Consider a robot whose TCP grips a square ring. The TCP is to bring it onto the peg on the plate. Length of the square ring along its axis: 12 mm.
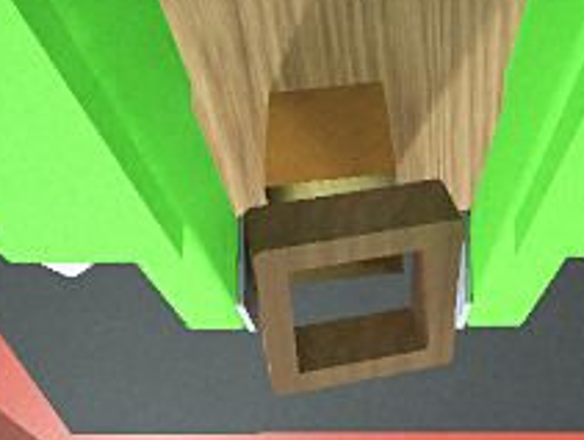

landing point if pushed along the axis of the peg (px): [346, 250]
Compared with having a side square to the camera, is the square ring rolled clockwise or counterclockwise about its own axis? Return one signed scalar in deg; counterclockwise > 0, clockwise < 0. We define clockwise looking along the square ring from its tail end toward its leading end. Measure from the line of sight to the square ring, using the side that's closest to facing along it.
-13
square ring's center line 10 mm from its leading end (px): [360, 305]
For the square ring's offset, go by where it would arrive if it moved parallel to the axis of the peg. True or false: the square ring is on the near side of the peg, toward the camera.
False
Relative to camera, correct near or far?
Near
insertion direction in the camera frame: [-0.06, -0.73, 0.68]
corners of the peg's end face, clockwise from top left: [263, 187], [396, 172], [403, 272], [285, 285]
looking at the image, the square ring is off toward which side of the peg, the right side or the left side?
the right side
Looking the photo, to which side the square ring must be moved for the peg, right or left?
Left
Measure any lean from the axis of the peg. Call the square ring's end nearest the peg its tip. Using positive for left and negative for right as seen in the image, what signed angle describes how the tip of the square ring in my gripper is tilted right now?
10°
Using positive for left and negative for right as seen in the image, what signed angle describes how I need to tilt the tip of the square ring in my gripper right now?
-10°
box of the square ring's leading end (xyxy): [241, 176, 444, 351]
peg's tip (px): [337, 232]
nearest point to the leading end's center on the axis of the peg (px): [338, 251]
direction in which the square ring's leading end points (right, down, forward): [-0.23, -0.71, 0.67]
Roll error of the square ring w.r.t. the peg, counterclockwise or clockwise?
clockwise
